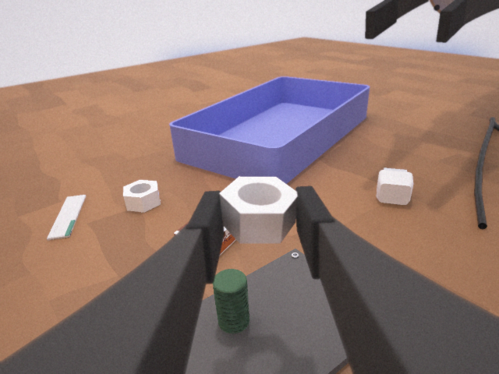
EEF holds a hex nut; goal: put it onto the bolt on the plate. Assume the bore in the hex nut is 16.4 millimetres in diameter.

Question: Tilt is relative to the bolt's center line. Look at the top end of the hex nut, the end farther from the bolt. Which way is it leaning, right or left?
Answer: Right
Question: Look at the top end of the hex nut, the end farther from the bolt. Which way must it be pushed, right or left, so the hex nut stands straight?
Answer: Left
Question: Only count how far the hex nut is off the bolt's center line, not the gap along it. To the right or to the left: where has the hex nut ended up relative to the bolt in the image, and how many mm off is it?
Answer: To the right, 13.7 mm
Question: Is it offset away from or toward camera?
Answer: Toward
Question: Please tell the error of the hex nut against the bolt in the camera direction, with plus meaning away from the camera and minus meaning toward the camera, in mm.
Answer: -6.3 mm
